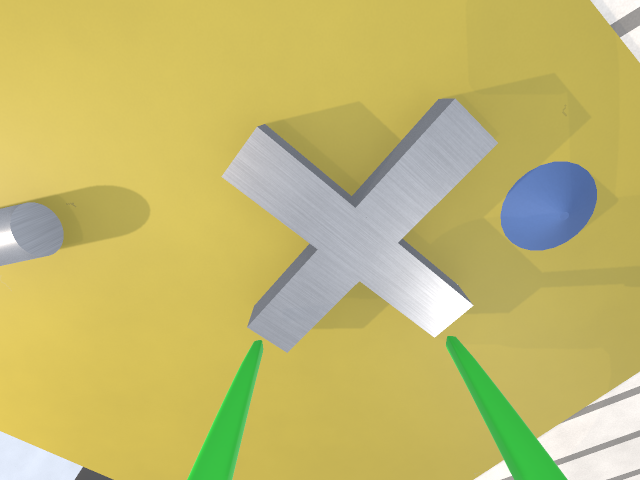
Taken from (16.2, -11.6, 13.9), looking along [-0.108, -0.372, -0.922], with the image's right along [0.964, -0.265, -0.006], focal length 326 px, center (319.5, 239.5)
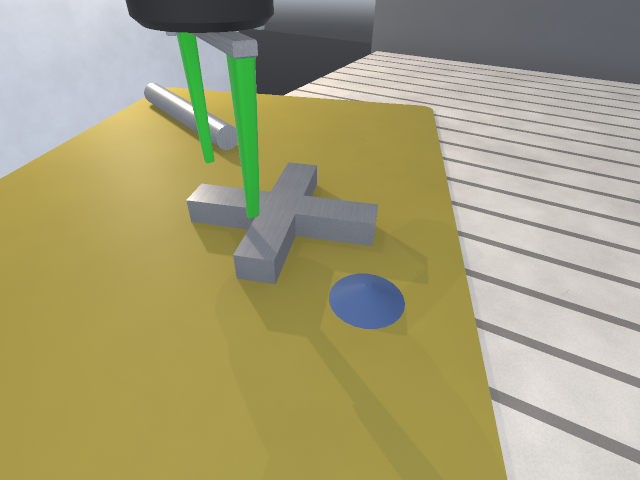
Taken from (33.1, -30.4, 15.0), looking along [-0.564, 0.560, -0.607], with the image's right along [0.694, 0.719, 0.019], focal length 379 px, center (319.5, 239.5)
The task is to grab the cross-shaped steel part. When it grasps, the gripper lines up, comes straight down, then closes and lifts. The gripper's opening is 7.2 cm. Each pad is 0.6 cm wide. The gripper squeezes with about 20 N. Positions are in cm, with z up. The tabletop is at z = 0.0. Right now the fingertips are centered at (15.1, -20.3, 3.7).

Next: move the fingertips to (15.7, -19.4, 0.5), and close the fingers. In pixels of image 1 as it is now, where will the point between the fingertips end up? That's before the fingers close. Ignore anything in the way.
(355, 279)

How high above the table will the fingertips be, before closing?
0.5 cm

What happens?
A finger hits the cross-shaped steel part on the way in.
